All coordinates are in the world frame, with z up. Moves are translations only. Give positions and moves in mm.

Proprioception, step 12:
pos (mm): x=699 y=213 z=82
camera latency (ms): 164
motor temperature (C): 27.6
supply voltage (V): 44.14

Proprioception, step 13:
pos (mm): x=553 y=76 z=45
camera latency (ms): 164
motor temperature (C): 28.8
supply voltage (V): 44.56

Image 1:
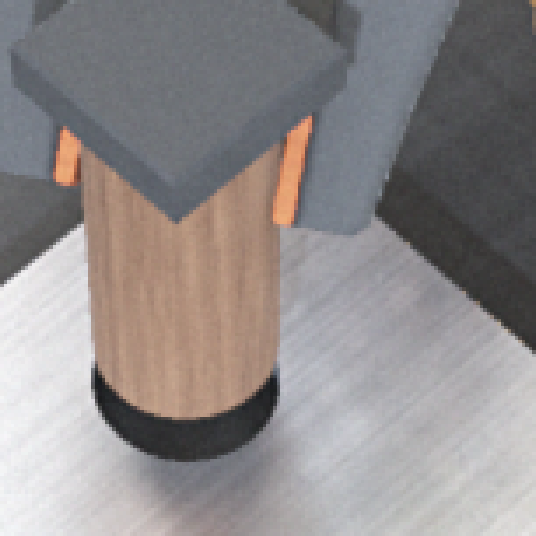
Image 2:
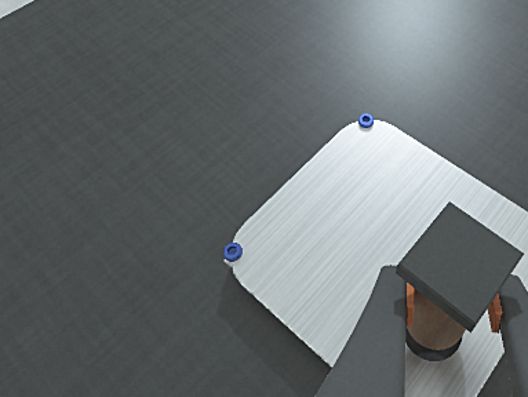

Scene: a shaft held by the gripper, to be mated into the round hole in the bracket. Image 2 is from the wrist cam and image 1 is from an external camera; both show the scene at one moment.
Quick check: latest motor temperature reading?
28.8 C

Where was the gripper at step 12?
x=699 y=213 z=82

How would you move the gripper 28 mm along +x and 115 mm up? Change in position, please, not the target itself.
x=28 y=0 z=115
